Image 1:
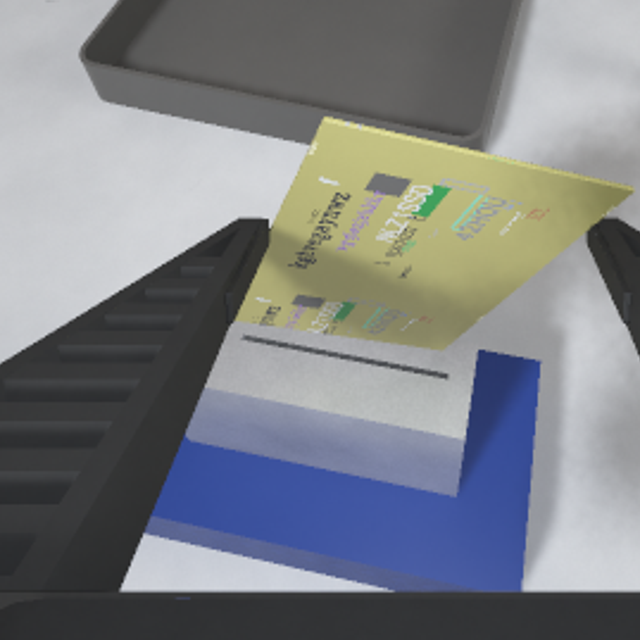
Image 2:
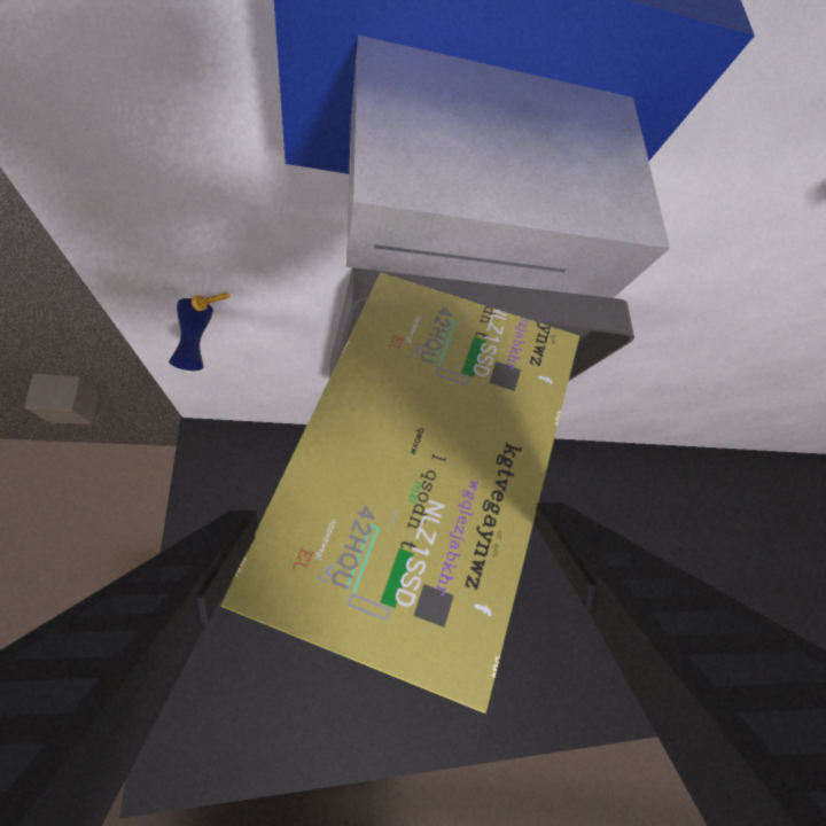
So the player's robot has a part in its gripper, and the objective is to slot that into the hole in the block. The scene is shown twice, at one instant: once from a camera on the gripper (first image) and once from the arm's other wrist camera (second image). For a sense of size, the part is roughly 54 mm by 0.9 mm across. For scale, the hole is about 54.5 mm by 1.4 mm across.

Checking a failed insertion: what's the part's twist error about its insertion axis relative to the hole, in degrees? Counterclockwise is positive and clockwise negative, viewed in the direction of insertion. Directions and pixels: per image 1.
11°
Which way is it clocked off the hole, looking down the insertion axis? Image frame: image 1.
Counterclockwise
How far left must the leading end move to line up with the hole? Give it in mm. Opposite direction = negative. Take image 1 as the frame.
0.0
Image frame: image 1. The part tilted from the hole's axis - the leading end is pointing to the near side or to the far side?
far side
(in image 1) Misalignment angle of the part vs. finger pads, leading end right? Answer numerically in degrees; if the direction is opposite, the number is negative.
-21
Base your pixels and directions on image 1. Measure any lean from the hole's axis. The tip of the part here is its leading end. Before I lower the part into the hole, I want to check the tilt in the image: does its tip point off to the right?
No
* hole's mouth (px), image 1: (343, 356)
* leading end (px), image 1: (339, 334)
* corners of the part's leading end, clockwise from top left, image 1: (233, 317), (437, 346), (437, 350), (232, 320)
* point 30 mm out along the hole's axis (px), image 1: (333, 305)
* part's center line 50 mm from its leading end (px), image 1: (410, 249)
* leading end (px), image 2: (477, 303)
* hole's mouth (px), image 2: (474, 259)
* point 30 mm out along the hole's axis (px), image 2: (482, 360)
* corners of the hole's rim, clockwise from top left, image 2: (377, 245), (563, 269), (561, 272), (377, 248)
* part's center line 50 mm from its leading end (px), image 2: (413, 482)
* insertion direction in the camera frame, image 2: [-0.02, -0.95, 0.31]
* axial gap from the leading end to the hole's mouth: 13.8 mm
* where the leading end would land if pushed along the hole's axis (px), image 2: (474, 259)
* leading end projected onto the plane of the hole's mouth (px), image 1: (343, 356)
